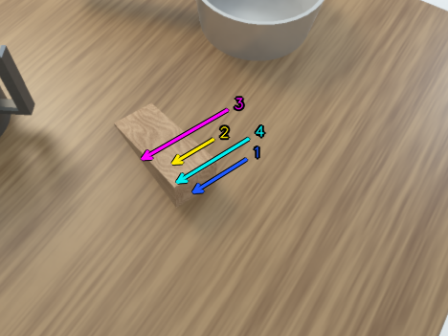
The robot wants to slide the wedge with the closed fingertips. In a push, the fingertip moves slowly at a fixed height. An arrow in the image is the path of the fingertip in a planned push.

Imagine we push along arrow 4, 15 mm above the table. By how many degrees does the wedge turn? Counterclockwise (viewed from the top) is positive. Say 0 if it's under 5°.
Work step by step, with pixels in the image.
The push goes from (248, 139) to (177, 181).
In the image, it goes mostly left.
The center of mass is at (171, 157).
The push's line passes below the center of mass.
Pushing left, below the center of mass, turns it clockwise.
Answer: -31
